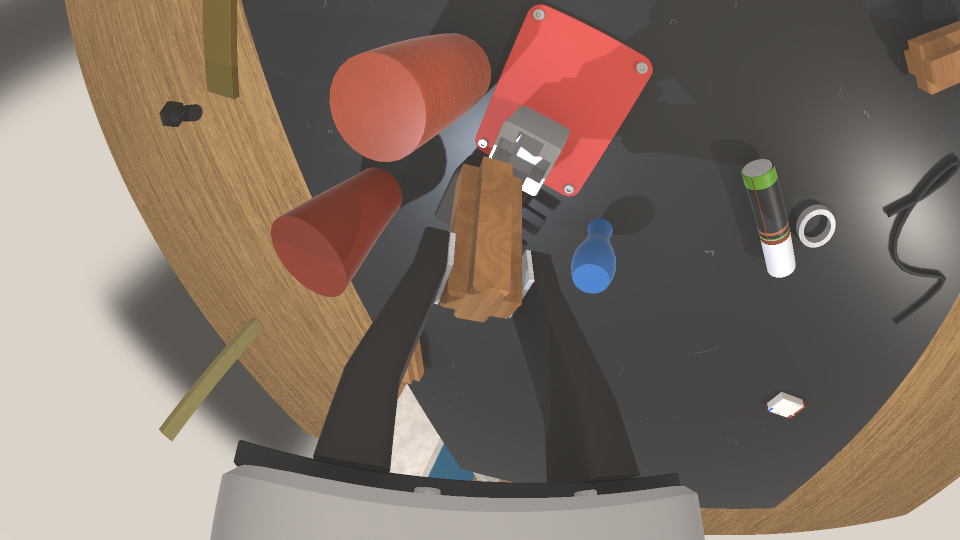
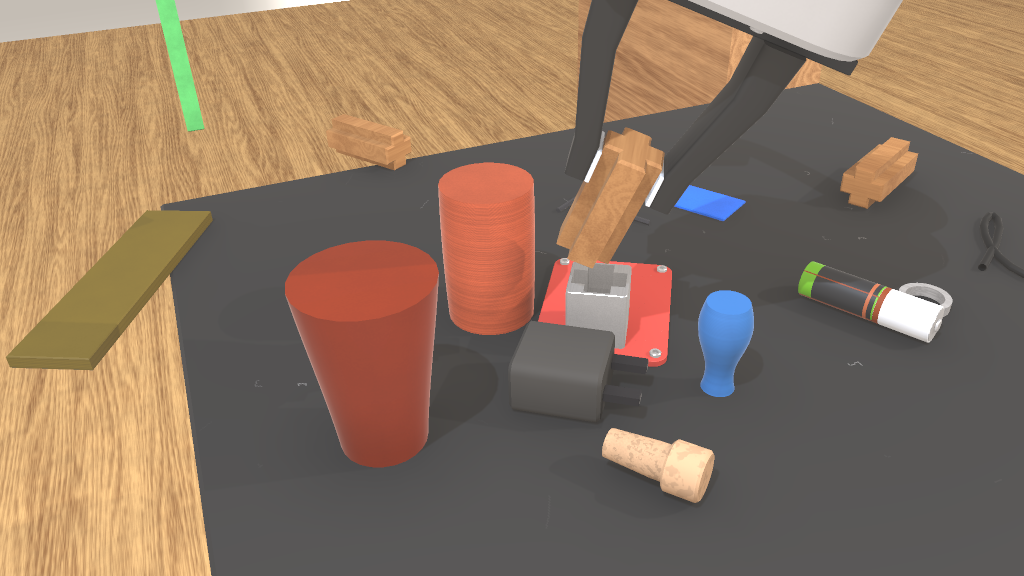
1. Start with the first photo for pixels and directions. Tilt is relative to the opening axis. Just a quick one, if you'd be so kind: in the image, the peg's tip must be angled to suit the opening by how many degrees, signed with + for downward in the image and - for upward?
+17.8°
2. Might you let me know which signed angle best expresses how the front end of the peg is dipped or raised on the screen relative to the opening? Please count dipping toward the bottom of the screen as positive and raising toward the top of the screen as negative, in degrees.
-17.8°
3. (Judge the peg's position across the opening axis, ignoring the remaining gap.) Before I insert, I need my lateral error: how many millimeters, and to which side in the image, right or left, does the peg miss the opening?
8.7 mm, left
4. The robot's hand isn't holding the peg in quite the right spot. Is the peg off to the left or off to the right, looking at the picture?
It's off to the left.
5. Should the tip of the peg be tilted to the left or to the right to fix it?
The tip should be tilted to the right.
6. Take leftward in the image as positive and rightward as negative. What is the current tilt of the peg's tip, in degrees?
15.6°
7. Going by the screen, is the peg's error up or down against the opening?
The error is down on the screen.
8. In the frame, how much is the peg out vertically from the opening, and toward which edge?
2.1 mm, toward the bottom edge
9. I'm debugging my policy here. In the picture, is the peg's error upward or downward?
Downward
